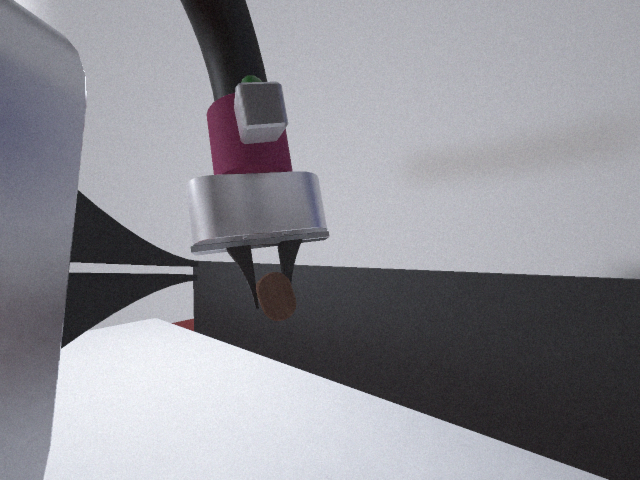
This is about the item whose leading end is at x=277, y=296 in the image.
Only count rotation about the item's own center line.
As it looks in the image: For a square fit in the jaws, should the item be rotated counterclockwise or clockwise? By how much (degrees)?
10° clockwise
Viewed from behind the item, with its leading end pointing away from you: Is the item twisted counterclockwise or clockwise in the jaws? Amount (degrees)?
10° clockwise
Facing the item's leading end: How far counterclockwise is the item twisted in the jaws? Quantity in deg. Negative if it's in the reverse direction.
10
